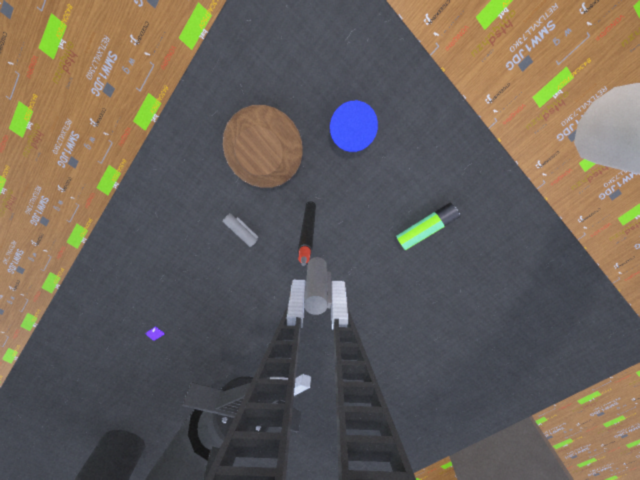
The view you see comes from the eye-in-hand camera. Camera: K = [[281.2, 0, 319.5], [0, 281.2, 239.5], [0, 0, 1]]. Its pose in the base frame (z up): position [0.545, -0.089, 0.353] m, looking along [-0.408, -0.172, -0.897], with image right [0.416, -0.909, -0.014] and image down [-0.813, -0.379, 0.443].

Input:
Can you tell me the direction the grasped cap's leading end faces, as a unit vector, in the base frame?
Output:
[-0.01, 0.00, -1.00]
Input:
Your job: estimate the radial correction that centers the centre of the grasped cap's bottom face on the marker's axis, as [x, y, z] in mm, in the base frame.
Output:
[-8.2, 7.1, 0.0]
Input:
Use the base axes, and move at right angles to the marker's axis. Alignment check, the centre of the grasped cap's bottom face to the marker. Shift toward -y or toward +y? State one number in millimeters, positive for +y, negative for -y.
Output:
7
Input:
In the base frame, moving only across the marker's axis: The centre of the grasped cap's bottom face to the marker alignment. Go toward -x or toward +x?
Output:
-x
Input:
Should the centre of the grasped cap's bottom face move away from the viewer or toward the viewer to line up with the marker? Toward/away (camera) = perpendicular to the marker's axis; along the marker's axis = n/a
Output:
away
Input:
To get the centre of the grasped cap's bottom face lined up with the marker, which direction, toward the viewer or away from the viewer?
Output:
away
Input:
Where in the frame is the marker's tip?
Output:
(303, 264)
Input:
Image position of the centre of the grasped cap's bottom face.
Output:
(317, 265)
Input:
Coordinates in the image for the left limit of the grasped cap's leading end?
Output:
(307, 264)
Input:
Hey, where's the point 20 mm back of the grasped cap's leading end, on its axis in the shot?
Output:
(316, 282)
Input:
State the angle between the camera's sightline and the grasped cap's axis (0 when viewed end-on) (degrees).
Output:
31
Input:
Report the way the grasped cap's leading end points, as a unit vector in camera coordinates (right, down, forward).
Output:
[0.01, -0.44, 0.90]
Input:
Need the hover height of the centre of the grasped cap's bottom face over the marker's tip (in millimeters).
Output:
8
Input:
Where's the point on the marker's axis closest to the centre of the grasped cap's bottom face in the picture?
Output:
(302, 270)
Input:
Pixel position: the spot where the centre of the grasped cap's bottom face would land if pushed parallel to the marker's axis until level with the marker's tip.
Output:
(317, 258)
